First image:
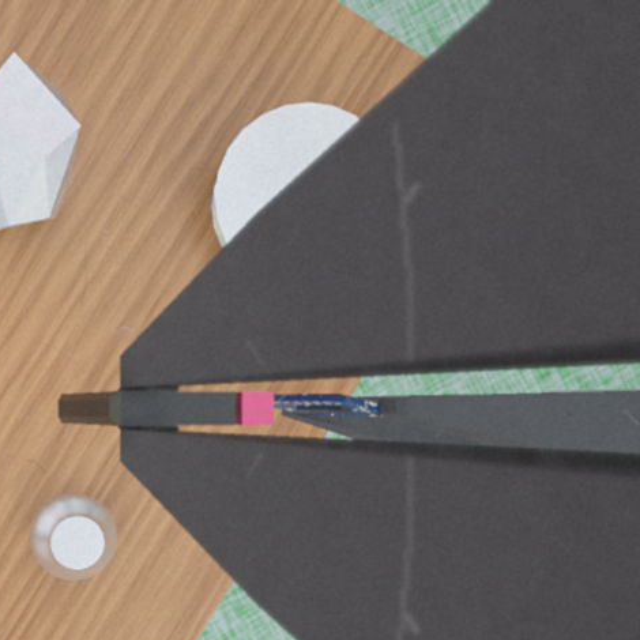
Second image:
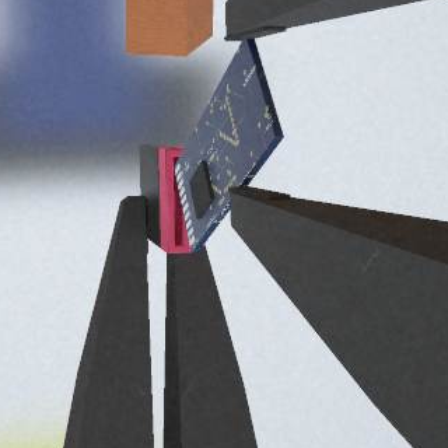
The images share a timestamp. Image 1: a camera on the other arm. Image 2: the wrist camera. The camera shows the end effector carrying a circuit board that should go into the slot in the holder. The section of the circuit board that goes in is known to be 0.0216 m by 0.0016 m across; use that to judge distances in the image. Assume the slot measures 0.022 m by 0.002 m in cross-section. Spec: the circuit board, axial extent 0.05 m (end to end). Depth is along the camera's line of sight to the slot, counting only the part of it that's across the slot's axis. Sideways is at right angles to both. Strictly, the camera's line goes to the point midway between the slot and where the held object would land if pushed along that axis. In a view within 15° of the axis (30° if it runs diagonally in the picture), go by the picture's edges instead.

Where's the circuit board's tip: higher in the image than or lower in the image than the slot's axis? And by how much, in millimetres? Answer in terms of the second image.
Lower, 1 mm

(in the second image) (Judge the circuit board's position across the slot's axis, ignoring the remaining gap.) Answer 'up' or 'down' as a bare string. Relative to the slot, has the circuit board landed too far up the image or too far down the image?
down

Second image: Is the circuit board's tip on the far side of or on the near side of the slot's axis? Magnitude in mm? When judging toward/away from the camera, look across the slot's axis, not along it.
Near side, 2 mm

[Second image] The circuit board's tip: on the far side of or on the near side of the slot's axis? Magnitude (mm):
Near side, 2 mm

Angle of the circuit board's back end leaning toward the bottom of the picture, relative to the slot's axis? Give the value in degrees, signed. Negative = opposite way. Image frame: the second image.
-31

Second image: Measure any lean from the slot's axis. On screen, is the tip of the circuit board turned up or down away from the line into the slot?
down

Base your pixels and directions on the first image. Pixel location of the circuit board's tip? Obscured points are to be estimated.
[289, 398]

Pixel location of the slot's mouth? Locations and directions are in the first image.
[230, 408]

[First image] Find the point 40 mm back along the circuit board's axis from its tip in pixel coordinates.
[340, 409]

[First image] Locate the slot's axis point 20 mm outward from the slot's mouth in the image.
[311, 408]

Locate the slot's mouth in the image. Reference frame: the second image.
[178, 200]

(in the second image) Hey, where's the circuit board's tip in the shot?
[185, 208]

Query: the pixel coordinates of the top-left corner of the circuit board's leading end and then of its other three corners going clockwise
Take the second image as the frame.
[174, 167], [180, 167], [197, 252], [191, 253]

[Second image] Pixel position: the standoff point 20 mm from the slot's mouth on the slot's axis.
[201, 211]

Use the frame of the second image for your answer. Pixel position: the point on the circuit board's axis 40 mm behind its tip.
[245, 113]

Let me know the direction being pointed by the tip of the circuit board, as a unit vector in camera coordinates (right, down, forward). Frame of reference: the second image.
[-0.17, 0.55, 0.82]

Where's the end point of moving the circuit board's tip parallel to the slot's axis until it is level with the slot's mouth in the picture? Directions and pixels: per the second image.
[170, 201]

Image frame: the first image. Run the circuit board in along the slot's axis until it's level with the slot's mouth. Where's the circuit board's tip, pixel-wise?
[231, 397]

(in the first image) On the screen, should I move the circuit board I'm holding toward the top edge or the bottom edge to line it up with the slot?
bottom
